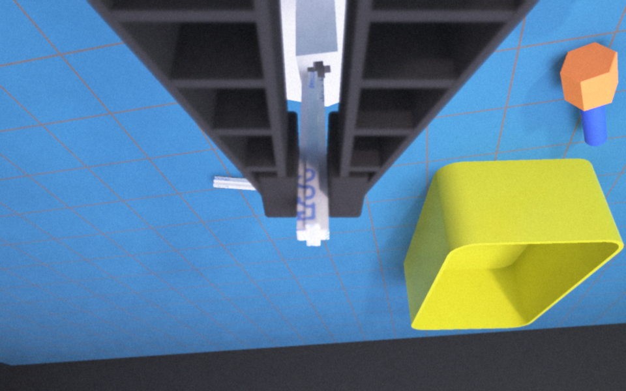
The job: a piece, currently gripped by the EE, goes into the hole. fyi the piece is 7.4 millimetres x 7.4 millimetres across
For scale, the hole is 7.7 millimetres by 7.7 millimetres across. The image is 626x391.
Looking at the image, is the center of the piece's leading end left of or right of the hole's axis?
Left
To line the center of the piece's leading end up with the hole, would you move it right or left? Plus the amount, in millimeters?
2.1 mm right
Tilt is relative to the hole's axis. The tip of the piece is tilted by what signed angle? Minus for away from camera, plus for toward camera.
-14°
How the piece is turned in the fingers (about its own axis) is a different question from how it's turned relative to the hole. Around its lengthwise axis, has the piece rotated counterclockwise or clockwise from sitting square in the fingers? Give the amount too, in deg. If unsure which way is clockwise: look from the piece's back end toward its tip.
2 deg counterclockwise
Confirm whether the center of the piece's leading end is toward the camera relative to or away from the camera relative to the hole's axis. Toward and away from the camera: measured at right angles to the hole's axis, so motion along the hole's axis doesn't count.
Away
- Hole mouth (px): (319, 70)
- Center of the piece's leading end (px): (313, 80)
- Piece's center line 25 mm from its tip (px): (313, 124)
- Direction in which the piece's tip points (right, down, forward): [0.00, -0.70, 0.71]
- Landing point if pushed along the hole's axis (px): (312, 78)
